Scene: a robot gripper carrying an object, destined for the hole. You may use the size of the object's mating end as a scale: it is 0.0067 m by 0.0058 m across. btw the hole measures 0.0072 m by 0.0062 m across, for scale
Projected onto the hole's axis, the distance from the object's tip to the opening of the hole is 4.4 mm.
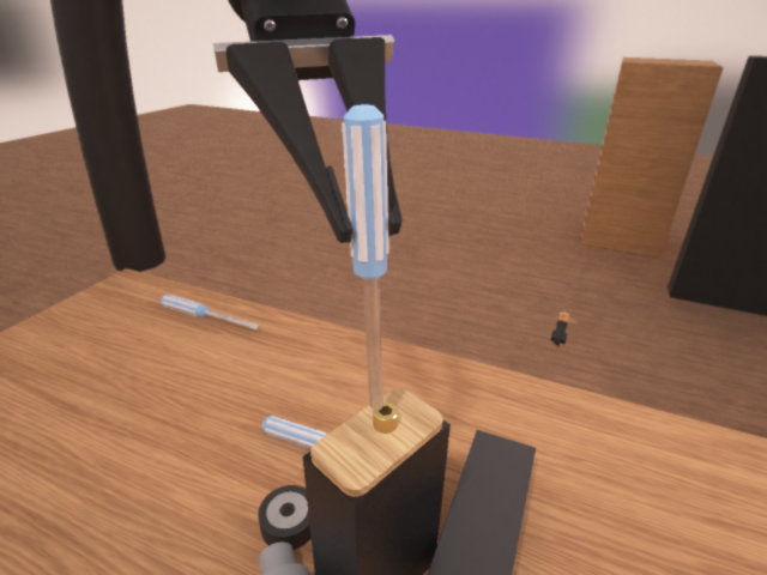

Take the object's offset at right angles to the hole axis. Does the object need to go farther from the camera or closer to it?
Farther from the camera, by 2 mm.
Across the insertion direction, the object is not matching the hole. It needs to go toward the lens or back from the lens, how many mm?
Back from the lens, 2 mm.
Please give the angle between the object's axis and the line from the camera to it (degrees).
46
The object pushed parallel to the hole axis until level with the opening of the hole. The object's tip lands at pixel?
(376, 412)
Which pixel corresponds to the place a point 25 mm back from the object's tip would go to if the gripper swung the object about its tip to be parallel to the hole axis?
(376, 364)
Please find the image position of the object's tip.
(376, 406)
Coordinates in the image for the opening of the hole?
(385, 410)
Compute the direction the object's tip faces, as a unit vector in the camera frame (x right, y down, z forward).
[0.03, 0.86, 0.50]
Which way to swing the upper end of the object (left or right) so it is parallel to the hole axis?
Right
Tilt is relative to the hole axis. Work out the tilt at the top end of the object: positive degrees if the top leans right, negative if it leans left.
-2°
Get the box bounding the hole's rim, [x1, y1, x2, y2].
[378, 405, 392, 415]
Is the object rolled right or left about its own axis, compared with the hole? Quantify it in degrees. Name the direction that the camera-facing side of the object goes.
Hard to tell from this view: probably between 34° left and 5° left. I'd look again from closer, or from another side.
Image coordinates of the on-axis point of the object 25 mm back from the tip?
(374, 365)
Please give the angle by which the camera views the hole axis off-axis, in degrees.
46
